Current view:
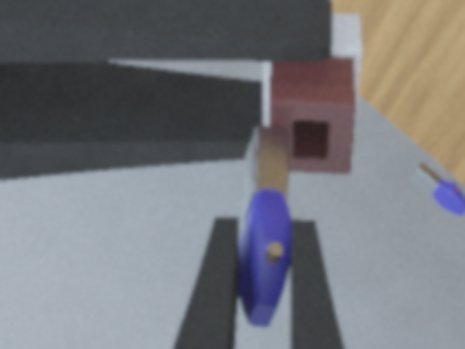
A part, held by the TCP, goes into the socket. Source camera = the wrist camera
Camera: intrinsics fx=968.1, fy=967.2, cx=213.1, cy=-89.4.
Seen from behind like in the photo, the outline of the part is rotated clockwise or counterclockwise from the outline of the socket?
clockwise
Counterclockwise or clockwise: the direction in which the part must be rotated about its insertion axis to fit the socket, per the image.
counterclockwise
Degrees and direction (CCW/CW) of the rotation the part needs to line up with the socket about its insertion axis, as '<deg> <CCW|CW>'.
12 CCW
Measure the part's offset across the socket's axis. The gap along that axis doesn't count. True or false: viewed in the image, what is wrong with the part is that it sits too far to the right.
False
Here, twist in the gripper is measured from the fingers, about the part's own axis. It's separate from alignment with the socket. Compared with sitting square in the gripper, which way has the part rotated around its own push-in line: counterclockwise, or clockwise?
It has rotated clockwise, by 12 degrees.
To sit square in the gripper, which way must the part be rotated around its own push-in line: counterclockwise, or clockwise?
It must be rotated counterclockwise, by 12 degrees.
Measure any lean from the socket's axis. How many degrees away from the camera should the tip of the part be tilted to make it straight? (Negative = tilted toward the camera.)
5°
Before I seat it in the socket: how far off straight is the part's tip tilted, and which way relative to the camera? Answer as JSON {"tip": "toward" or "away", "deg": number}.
{"tip": "toward", "deg": 5}
